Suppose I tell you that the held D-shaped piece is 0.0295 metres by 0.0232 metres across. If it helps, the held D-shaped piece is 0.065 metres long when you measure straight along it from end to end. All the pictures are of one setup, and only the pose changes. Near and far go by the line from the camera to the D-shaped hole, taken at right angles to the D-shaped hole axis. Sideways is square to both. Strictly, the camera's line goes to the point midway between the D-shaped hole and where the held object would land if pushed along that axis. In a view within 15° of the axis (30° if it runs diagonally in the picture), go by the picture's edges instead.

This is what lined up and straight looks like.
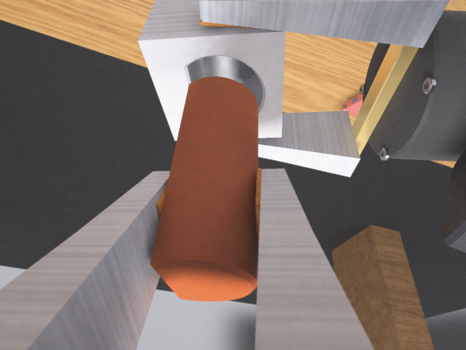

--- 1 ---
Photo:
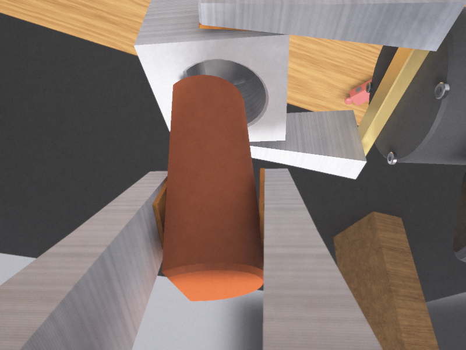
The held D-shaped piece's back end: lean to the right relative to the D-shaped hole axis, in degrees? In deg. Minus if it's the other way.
+7
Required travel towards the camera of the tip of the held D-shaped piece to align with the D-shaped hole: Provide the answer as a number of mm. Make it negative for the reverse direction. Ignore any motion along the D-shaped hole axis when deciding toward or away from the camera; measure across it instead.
+2
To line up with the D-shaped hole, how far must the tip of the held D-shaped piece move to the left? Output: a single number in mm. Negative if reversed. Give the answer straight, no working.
-6
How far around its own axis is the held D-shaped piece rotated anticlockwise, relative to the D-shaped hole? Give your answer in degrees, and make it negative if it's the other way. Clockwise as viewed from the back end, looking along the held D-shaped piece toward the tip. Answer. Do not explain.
0
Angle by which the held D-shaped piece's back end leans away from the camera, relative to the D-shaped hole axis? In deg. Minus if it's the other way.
-2
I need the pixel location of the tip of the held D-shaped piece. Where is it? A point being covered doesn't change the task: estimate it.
(204, 106)
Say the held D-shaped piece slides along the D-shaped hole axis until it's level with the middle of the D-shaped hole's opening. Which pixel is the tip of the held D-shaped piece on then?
(204, 102)
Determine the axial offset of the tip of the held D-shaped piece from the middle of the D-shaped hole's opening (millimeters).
2

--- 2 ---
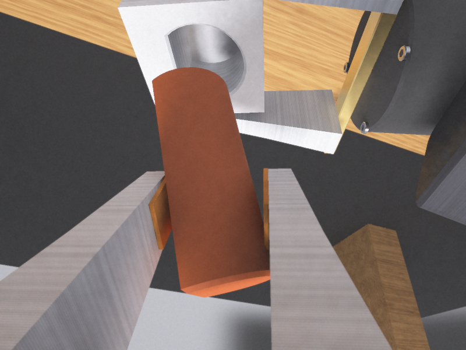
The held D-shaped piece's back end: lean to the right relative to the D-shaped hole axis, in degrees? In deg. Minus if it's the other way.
+18
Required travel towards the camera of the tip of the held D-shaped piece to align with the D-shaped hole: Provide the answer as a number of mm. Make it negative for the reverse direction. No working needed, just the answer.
0
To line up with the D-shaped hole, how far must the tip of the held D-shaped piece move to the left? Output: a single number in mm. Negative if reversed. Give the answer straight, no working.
-3
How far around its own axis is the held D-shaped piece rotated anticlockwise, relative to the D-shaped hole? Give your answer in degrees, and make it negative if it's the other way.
0
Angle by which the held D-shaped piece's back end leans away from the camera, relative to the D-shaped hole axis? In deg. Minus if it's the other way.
+7
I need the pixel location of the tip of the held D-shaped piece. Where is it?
(186, 96)
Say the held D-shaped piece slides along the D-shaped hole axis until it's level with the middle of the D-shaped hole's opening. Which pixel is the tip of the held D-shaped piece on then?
(193, 64)
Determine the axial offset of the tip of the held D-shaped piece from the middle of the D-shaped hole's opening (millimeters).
19

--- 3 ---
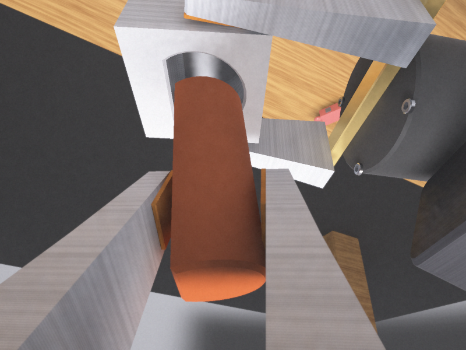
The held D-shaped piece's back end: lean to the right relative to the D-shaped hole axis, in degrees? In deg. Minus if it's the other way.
+8
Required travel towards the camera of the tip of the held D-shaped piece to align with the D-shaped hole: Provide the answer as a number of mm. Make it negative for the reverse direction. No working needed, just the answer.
+4
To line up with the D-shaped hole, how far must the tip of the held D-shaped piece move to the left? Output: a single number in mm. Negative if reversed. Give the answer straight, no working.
+2
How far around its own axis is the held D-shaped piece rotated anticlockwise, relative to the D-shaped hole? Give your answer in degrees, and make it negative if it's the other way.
-1
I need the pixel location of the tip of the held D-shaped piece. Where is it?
(201, 107)
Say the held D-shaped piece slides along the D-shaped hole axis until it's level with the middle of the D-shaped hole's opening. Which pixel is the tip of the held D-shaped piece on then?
(202, 103)
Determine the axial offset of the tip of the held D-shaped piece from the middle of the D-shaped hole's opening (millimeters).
3

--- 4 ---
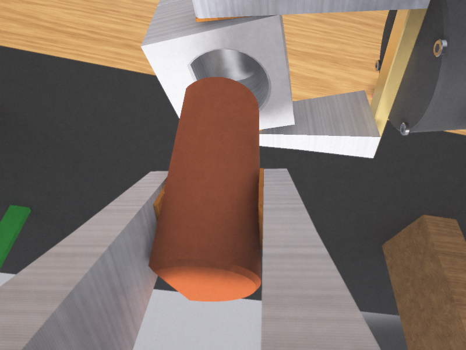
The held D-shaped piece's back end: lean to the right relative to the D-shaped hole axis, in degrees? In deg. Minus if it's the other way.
0
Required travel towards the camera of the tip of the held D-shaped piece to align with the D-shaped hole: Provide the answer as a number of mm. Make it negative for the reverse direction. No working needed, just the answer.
+1
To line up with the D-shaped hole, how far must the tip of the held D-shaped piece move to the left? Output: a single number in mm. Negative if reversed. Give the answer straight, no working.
-2
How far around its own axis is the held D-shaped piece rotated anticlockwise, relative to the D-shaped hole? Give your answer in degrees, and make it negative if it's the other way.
-1
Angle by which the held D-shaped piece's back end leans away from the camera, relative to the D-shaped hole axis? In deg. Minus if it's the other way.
0
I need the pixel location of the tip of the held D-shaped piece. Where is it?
(219, 108)
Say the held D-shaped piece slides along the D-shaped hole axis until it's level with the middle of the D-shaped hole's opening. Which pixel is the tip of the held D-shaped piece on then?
(221, 90)
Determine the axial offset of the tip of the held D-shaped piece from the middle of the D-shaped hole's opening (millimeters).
10

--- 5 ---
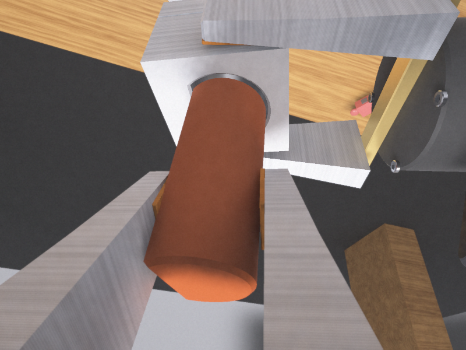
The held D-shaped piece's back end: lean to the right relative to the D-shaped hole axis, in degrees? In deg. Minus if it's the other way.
-3
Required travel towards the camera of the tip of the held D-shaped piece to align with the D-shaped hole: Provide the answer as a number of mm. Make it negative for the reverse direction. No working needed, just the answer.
-2
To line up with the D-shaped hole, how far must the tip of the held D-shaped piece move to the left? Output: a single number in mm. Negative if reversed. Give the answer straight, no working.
+1
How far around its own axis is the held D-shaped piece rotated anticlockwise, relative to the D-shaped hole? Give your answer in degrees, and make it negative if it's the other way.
+7
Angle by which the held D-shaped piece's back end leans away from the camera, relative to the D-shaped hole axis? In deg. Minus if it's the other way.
-1
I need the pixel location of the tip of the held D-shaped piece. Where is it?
(226, 110)
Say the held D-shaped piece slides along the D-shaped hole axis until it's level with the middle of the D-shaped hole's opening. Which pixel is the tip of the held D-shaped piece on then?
(226, 108)
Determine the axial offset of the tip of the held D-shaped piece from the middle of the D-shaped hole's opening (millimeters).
1

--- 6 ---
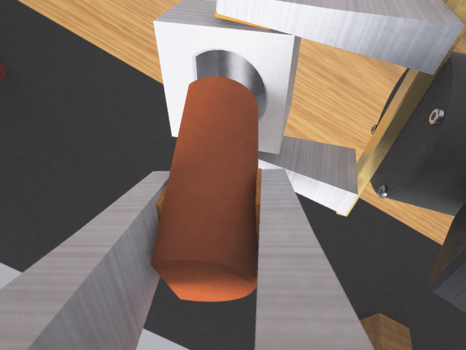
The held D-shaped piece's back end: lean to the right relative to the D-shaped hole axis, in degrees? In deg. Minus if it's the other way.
+15
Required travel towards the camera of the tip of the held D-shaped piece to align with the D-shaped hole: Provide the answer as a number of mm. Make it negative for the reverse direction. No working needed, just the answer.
+2
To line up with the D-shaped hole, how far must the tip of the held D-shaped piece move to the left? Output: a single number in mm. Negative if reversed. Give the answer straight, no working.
+1
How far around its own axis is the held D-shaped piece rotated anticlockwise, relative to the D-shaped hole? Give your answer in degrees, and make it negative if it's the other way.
+4
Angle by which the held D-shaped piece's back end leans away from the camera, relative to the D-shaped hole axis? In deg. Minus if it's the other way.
+4
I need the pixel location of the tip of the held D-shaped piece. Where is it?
(218, 108)
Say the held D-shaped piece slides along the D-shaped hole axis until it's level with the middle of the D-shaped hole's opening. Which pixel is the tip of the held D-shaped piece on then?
(223, 100)
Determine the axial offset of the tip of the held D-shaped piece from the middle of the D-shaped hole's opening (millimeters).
6
